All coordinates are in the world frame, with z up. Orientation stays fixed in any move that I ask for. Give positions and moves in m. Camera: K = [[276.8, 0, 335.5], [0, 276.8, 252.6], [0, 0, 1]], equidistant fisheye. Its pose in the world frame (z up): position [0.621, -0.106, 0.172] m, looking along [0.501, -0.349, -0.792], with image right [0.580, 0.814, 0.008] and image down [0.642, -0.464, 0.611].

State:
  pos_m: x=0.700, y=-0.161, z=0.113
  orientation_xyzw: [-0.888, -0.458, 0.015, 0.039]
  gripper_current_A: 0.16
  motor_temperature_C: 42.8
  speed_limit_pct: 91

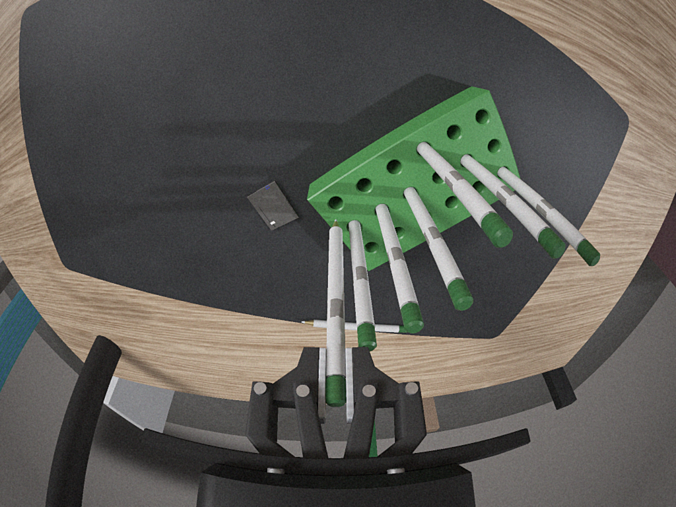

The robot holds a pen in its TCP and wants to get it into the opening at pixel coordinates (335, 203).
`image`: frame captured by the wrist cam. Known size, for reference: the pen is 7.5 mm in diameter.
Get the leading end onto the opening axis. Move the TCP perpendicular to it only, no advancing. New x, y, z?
x=0.692, y=-0.155, z=0.113
